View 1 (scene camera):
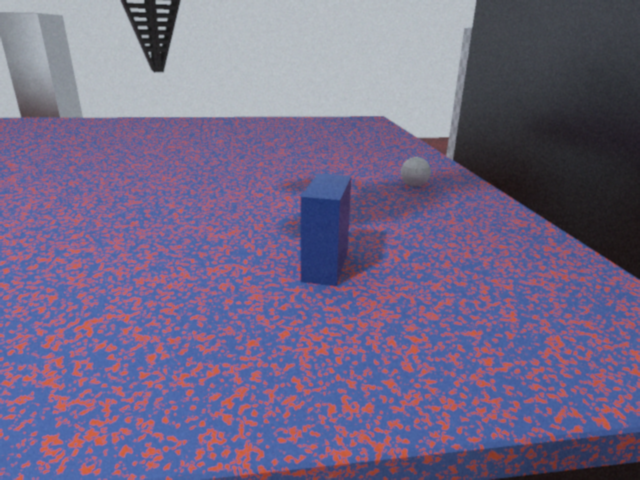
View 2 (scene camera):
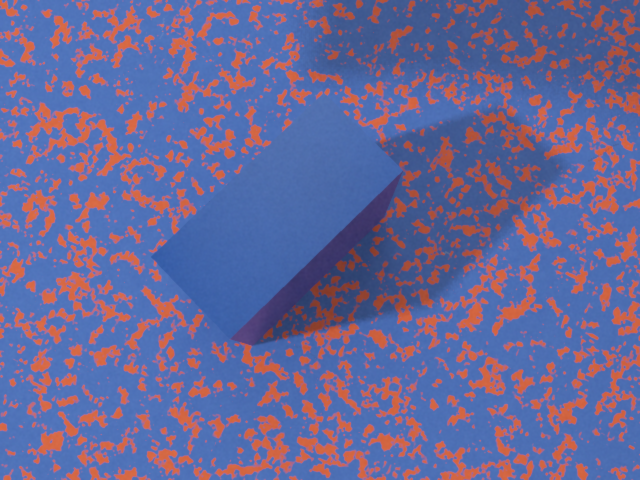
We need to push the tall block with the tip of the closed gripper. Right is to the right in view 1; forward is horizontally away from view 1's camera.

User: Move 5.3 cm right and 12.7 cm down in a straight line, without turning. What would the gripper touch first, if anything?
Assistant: Nothing
